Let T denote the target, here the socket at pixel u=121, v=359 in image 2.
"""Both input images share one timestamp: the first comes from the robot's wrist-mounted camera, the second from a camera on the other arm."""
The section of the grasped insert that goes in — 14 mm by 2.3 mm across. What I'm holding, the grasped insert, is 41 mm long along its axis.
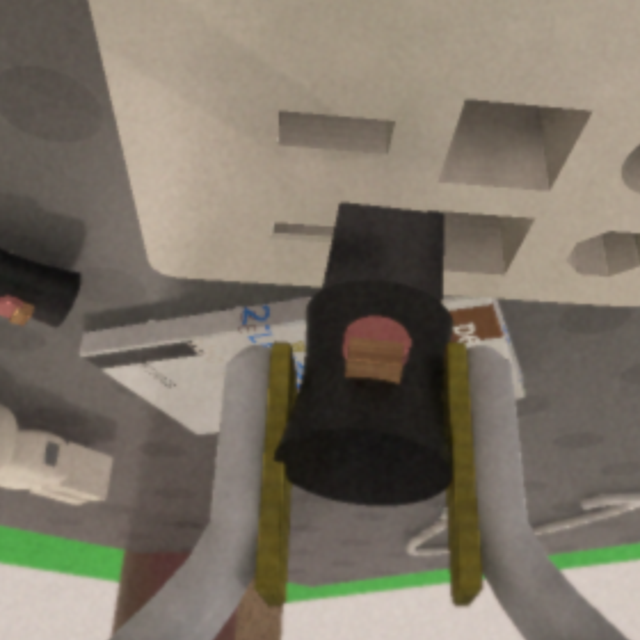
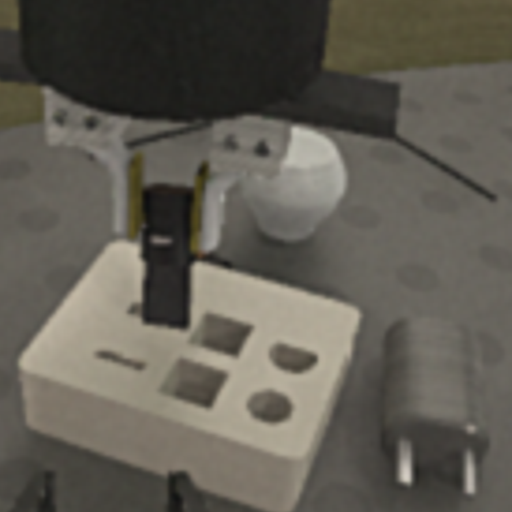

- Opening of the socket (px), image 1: [322, 234]
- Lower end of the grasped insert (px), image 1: [391, 214]
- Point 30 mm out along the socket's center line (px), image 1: [315, 424]
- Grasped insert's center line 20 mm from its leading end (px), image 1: [379, 317]
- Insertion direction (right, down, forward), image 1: [0.00, -0.87, 0.49]
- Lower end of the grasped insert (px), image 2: [166, 326]
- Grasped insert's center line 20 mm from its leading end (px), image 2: [168, 260]
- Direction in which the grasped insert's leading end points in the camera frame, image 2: [0.00, 0.88, 0.47]
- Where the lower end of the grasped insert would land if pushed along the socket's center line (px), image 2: [165, 339]
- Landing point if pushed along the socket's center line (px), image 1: [390, 183]
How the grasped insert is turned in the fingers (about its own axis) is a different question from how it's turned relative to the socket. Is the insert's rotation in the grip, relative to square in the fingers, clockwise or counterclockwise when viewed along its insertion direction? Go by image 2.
Clockwise
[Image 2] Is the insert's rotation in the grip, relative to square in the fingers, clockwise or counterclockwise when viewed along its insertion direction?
Clockwise
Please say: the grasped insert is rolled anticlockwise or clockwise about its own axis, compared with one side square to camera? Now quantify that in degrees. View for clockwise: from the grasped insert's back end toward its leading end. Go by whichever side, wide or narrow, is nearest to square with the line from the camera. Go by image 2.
17 deg clockwise
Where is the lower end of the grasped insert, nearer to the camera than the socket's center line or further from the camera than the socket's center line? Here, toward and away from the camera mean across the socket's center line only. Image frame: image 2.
Further
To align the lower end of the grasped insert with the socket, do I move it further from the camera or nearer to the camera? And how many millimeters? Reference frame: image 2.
8.9 mm nearer
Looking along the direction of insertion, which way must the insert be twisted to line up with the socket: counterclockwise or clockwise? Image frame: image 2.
clockwise
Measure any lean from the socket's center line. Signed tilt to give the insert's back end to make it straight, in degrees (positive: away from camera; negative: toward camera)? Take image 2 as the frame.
-19°
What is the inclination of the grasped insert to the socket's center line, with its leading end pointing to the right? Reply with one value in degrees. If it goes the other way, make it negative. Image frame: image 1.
5
